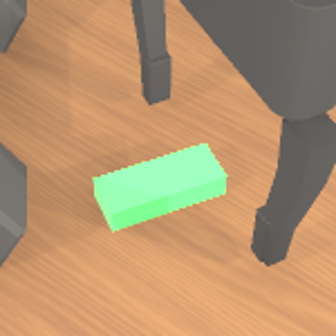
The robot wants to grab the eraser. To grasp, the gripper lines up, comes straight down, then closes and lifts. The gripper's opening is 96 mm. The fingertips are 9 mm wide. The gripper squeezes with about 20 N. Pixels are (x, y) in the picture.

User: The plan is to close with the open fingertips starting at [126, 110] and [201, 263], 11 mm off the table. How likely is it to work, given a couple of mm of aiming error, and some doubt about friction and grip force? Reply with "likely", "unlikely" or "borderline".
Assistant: borderline
